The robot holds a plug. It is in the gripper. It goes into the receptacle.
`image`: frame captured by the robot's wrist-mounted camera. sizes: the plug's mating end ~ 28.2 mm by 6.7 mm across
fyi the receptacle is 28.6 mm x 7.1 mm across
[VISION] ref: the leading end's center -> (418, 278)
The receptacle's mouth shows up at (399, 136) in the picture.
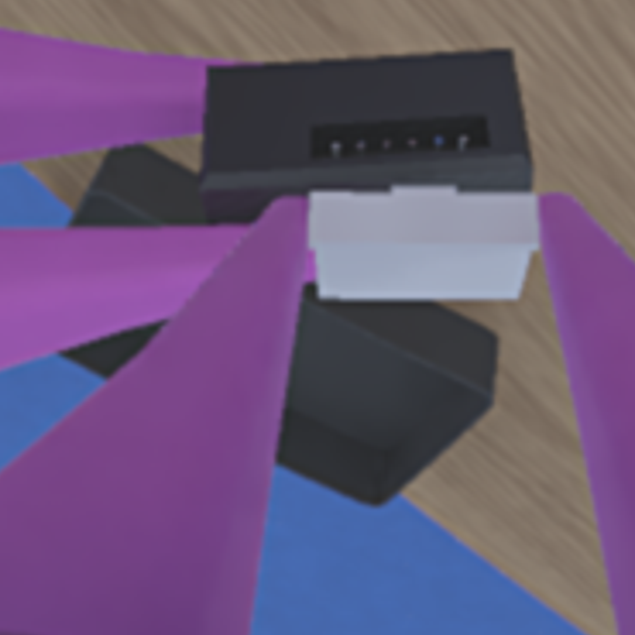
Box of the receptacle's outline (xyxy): [310, 114, 490, 159]
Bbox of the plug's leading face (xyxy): [319, 256, 517, 299]
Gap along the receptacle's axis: 2.6 mm
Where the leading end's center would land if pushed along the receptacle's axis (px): (418, 288)

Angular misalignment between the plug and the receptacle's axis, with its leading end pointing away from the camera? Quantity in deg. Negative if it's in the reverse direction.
8

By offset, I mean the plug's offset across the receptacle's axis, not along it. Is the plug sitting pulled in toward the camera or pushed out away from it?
Pulled in toward the camera, 28.8 mm.

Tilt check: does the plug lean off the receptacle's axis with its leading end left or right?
Left
